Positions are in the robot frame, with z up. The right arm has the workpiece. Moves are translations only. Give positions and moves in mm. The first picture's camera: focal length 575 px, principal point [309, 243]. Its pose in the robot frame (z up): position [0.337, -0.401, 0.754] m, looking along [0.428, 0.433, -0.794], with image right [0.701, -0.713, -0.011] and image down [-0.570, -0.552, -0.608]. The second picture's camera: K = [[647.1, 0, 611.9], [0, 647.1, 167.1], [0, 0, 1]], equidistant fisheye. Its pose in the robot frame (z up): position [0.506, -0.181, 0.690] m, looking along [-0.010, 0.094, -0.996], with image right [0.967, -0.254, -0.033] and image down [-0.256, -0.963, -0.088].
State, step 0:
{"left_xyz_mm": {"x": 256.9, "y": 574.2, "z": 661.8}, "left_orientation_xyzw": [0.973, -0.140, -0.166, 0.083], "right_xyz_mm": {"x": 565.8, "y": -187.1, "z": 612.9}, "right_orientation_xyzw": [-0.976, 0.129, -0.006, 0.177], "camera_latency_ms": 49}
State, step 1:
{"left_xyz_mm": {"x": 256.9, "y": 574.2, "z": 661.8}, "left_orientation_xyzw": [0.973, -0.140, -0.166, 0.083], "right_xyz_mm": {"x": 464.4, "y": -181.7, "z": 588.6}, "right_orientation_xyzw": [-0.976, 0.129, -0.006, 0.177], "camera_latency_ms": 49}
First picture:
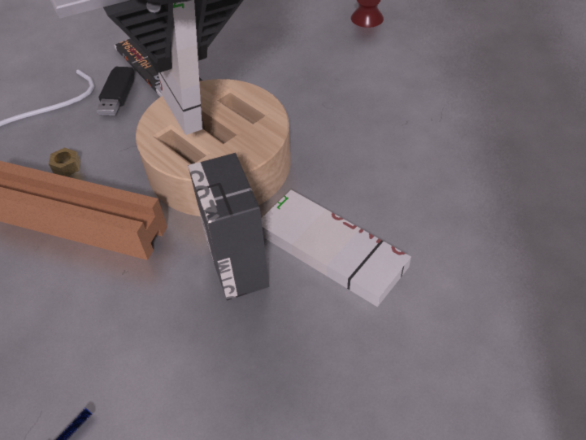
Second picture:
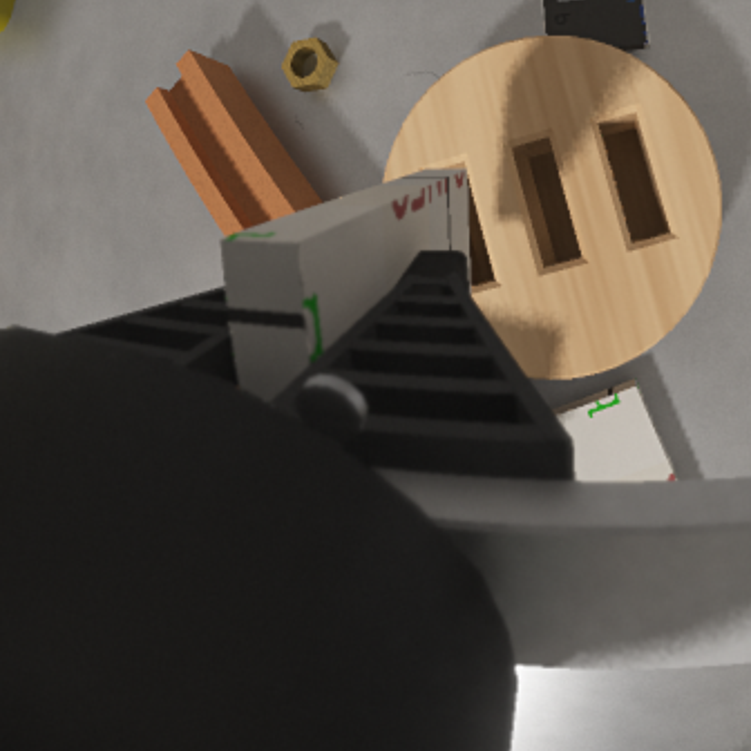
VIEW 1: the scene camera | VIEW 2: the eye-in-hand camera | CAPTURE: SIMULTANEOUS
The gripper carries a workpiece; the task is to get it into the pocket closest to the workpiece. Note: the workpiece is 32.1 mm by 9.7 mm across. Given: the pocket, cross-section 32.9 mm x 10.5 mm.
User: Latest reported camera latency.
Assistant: 49 ms
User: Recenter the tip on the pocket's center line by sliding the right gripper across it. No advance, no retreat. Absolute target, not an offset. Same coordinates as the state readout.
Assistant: {"x": 461.2, "y": -177.6, "z": 588.6}
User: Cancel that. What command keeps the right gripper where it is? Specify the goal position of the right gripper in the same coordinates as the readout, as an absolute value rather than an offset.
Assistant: {"x": 464.4, "y": -181.7, "z": 588.6}
